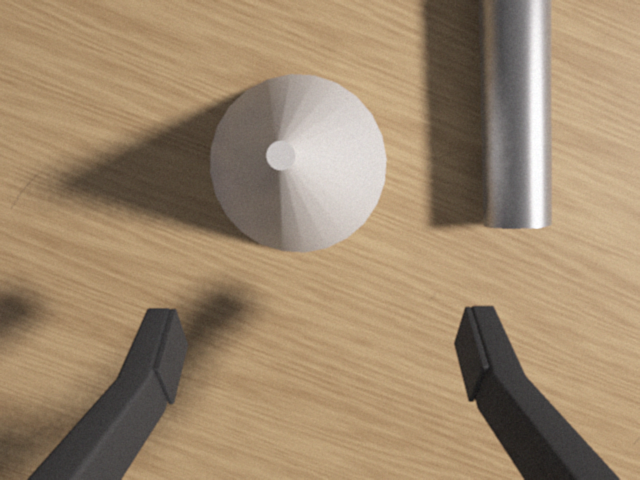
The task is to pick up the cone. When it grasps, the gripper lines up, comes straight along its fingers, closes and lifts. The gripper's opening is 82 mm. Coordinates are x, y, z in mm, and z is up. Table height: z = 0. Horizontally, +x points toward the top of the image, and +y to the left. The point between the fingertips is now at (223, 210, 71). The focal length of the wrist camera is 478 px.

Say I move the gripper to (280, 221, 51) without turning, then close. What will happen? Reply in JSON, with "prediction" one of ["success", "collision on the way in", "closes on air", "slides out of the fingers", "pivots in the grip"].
{"prediction": "success"}

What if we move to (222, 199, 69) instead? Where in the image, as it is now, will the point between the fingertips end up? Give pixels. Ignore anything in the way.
(360, 326)

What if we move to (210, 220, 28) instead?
(295, 323)

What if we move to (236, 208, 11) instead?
(327, 251)

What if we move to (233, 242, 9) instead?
(245, 256)

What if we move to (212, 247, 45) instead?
(216, 332)

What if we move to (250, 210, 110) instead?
(321, 256)
